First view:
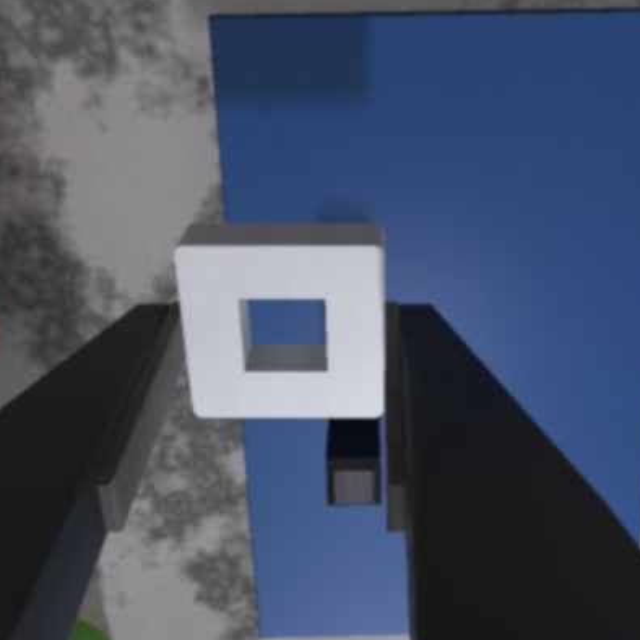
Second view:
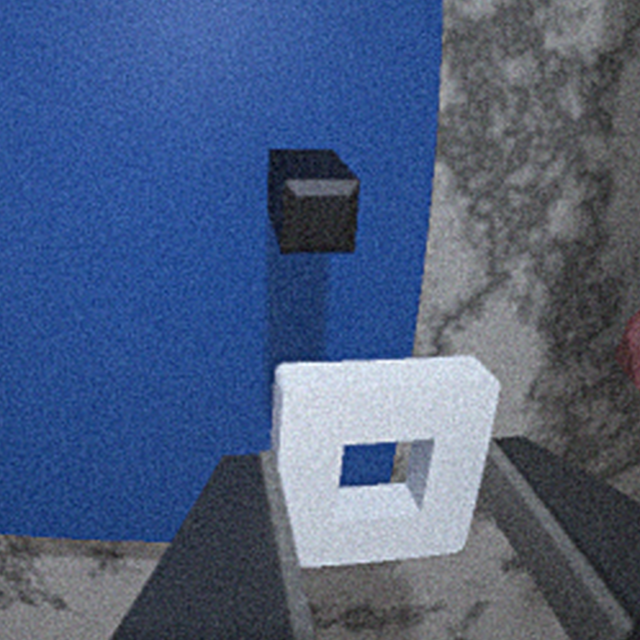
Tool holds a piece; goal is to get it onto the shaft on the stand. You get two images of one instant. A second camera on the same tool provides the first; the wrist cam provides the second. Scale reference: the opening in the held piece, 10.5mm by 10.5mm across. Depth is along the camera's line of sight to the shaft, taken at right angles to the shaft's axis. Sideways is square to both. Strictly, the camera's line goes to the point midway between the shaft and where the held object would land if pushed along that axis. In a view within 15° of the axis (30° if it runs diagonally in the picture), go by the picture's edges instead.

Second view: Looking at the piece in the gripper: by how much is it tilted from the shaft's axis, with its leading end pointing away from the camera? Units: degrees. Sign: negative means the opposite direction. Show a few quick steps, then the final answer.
Leading end at [370, 450]
10 mm back along its center line: [392, 498]
If it were straight, that would be at [389, 506]
The difference has a component of 6.1 px toward the camera
At about 6.23 px/mm, that's 6.1 / 6.23 = 1.0 mm
Its back end leans asin(1.0 / 10) = 6° that way, so its leading end points away from the camera
Answer: 6
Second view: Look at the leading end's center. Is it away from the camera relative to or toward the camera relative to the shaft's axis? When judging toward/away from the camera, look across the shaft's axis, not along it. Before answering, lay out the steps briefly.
The second view: leading end at [370, 450], shaft at [322, 221]
The first view: leading end at [289, 309], shaft at [353, 487]
Let g be the gap along the axis, d the offset away from the second view's camera, and s the offset to the right in the second view
s ≈ -4.9 mm
In the second view it looks 27.0 mm out along the axis: 0.37 g + 0.93 d + 0.09 s = 27.0
In the first view it looks -22.2 mm out along the axis: 0.57 g - 0.73 d + 0.37 s = -22.2
Solving: g = 1.3 mm, d = 29.0 mm
Answer: away
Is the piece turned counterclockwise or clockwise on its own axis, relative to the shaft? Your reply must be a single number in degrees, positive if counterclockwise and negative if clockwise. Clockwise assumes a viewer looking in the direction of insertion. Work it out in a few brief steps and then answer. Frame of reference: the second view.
Across its leading end, its midline runs from [269, 455] to [462, 443]
Matched to the shaft, that would run from [269, 456] to [462, 442]
So it's rolled about 1° clockwise
Answer: -1
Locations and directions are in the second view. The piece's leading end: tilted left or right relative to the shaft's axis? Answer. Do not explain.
left
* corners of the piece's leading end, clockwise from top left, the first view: [184, 222], [383, 222], [383, 387], [203, 387]
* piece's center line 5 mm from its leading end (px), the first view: [285, 329]
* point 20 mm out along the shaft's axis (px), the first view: [352, 584]
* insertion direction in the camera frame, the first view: [-0.01, -0.36, 0.93]
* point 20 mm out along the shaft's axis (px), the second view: [369, 308]
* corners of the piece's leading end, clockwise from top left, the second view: [275, 362], [478, 354], [446, 520], [264, 534]
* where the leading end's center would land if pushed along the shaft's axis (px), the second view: [367, 442]
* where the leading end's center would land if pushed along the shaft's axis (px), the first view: [290, 304]
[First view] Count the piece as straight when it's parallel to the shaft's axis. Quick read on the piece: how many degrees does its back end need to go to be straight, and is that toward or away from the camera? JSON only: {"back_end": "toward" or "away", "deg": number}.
{"back_end": "toward", "deg": 7}
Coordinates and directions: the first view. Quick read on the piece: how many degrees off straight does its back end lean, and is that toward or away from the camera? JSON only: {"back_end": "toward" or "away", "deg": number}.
{"back_end": "away", "deg": 7}
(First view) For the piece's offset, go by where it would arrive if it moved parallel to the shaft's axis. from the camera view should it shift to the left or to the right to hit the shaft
to the right
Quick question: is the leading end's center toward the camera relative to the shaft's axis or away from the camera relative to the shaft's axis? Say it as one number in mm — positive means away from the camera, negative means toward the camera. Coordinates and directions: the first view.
-27.3
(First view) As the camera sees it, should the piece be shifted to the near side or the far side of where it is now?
the far side
